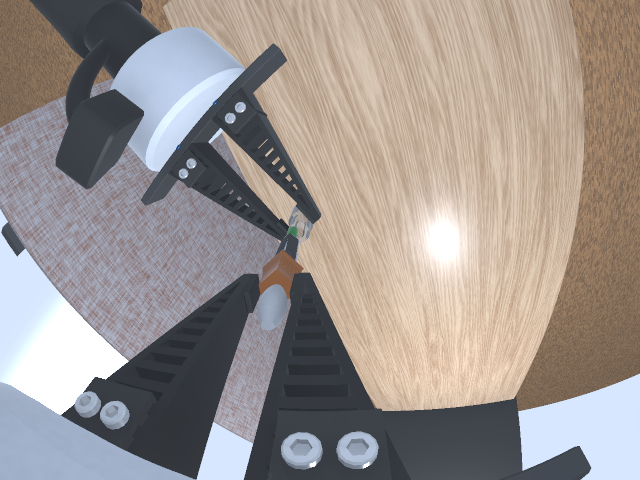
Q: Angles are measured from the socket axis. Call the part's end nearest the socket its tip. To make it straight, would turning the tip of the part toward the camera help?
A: No
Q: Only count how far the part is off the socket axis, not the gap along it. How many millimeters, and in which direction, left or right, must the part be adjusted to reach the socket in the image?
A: 3.3 mm, right
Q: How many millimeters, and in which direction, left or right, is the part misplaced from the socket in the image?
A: 3.3 mm, left
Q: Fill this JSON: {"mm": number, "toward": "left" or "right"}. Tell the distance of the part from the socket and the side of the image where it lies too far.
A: {"mm": 3.3, "toward": "left"}
